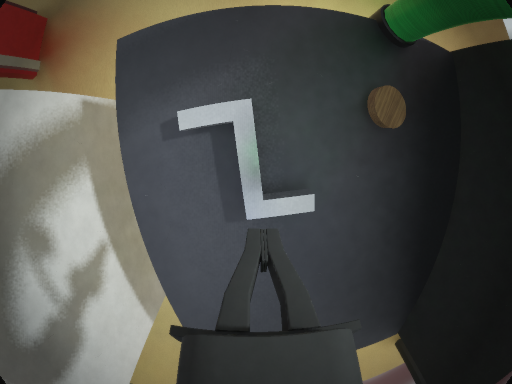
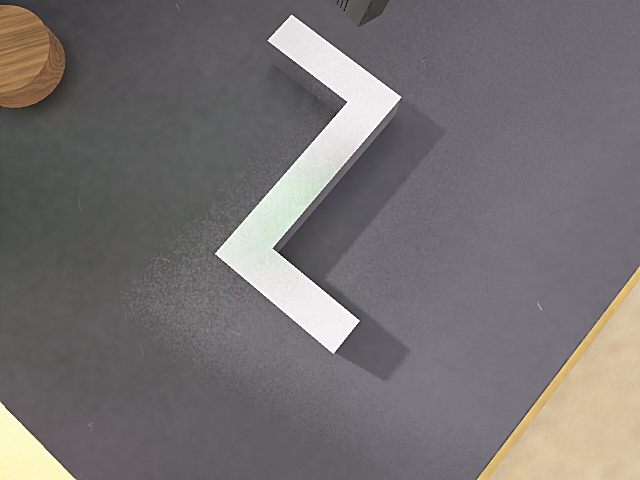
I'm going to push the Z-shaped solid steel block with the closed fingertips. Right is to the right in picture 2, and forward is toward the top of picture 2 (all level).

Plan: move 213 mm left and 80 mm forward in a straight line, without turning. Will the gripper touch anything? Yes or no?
No
